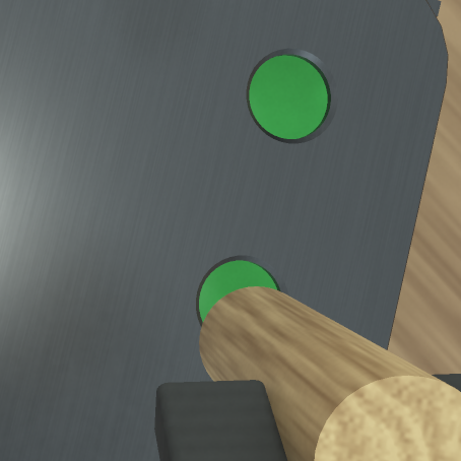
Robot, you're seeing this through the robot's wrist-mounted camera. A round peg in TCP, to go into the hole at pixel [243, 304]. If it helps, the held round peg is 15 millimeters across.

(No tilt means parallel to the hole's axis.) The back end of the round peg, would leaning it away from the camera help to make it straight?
Yes
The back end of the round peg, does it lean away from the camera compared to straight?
No
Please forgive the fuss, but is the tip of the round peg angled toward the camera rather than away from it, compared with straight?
No
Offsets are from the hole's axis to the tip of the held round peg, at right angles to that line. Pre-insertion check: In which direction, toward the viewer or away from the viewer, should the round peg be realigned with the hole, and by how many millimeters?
Away from the viewer, 15.0 mm
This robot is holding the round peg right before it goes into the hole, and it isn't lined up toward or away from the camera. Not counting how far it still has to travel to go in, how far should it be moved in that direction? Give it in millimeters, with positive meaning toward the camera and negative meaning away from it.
-15.0 mm
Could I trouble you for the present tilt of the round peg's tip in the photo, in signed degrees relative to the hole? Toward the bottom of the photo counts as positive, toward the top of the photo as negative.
-6.8°
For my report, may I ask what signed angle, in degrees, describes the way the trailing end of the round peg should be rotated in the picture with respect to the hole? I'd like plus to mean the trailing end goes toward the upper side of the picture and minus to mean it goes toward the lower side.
+6.8°
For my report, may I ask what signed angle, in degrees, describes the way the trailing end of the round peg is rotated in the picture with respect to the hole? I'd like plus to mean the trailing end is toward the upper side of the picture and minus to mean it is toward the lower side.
-6.8°
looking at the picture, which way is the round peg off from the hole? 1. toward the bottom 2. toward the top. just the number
1
